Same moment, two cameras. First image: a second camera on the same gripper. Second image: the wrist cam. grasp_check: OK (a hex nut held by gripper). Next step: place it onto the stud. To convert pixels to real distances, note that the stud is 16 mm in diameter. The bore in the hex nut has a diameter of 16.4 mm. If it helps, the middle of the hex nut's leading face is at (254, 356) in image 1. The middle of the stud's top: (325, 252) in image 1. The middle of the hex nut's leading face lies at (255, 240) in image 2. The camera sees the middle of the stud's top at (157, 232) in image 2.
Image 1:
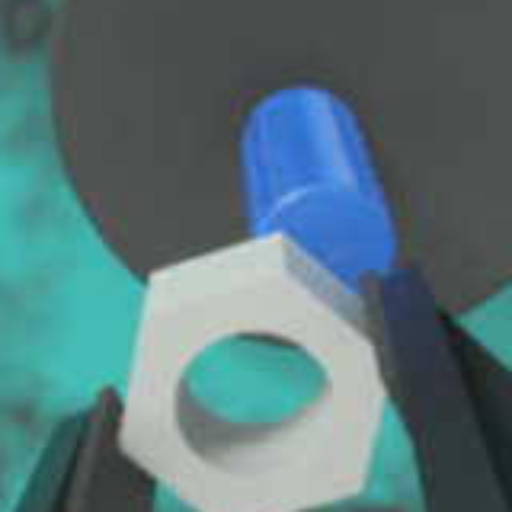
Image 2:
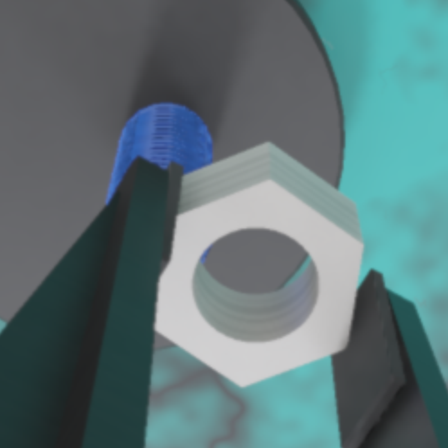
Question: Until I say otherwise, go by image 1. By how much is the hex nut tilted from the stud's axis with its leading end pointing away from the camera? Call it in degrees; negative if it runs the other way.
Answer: +4.0
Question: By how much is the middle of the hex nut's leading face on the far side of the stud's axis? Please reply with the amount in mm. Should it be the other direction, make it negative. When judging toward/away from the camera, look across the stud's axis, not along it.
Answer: +9.9
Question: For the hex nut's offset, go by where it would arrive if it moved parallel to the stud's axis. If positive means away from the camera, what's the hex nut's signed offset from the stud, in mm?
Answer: +9.9 mm
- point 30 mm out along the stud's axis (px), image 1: (352, 373)
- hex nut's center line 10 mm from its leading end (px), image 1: (254, 392)
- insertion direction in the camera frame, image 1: [-0.04, -0.41, 0.91]
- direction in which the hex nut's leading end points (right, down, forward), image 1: [0.00, -0.35, 0.94]
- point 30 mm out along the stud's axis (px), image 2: (147, 323)
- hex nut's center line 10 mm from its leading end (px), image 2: (255, 273)
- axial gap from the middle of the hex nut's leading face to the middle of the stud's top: 3.0 mm
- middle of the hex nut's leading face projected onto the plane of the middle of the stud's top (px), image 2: (254, 233)
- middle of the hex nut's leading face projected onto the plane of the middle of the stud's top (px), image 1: (253, 344)
